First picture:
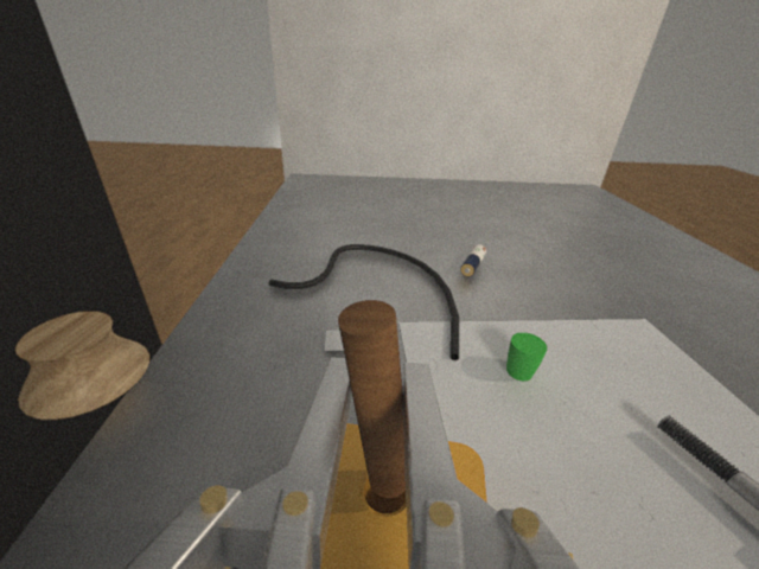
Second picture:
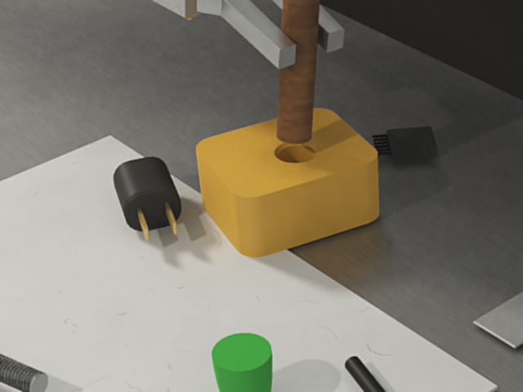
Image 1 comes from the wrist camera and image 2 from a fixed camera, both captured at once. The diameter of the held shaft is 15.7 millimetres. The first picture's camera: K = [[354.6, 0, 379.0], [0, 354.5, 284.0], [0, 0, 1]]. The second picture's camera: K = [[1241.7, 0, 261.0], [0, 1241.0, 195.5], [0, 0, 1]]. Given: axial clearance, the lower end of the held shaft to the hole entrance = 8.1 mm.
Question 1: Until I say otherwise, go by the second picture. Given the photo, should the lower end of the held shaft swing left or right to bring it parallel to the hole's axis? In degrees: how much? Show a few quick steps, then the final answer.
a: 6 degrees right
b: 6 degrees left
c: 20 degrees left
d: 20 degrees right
Lower end at (294, 136)
50 mm back along its center line: (299, 30)
If it were straight, that would be at (286, 34)
The difference has a component of 13.1 px right
At about 2.34 px/mm, that's 13.1 / 2.34 = 5.6 mm
Its top leans asin(5.6 / 50) = 6° that way, so its lower end points left
=> a
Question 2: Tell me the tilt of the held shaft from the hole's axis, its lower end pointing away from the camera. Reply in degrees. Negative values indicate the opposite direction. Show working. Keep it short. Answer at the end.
Lower end at (294, 136)
50 mm back along its center line: (299, 30)
If it were straight, that would be at (286, 34)
The difference has a component of 3.7 px farther from the camera
At about 0.98 px/mm, that's 3.7 / 0.98 = 3.8 mm
Its top leans asin(3.8 / 50) = 4° that way, so its lower end points closer to the camera
=> -4
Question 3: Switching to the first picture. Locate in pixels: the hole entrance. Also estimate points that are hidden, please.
(385, 488)
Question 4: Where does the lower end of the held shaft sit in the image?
(389, 476)
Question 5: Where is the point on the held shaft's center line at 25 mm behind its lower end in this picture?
(383, 435)
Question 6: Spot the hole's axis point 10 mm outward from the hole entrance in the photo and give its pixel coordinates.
(386, 473)
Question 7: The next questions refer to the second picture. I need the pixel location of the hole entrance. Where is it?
(297, 151)
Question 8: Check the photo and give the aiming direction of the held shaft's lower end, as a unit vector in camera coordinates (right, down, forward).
[-0.04, 0.88, 0.47]
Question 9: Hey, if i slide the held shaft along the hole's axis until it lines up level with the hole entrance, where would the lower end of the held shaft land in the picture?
(295, 152)
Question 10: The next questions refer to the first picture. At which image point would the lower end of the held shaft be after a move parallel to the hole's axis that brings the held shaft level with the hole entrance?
(388, 488)
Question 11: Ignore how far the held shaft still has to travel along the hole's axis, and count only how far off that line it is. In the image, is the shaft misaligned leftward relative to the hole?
No
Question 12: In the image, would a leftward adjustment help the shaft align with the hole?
Yes
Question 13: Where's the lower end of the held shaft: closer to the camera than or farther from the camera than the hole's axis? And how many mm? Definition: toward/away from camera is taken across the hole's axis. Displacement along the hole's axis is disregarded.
0.1 mm farther
